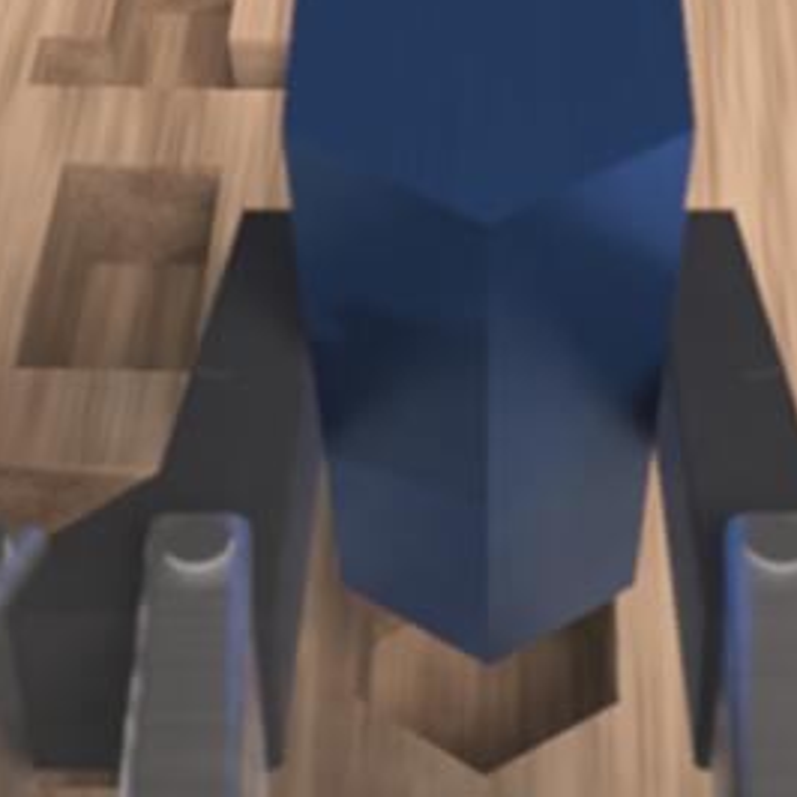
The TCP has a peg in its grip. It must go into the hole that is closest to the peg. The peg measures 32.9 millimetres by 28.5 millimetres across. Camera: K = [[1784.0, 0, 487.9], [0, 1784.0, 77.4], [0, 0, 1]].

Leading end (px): (488, 508)
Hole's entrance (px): (488, 626)
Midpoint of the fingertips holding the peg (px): (488, 277)
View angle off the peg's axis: 28 deg
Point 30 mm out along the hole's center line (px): (488, 493)
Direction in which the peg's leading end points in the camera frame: [0.00, 0.67, 0.75]

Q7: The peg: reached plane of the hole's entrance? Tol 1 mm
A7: No
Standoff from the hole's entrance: 27.1 mm
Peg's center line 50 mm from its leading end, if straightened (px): (488, 201)
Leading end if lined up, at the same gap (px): (488, 508)
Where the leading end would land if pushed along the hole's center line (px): (488, 626)

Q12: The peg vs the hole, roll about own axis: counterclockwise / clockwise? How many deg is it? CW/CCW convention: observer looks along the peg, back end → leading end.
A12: Counterclockwise, 1 deg
